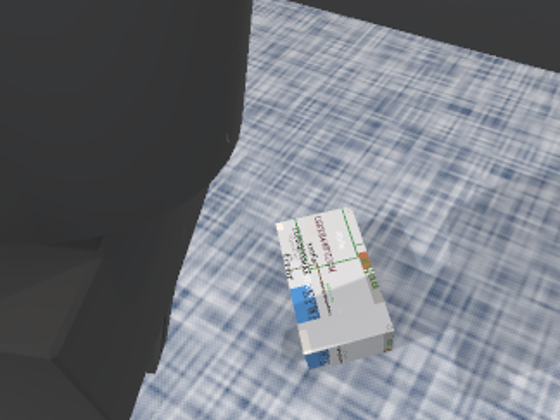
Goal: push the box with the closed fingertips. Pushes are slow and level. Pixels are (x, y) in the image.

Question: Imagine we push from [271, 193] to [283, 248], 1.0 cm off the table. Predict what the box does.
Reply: It slides, and turns counterclockwise by about 10° (seen from above).
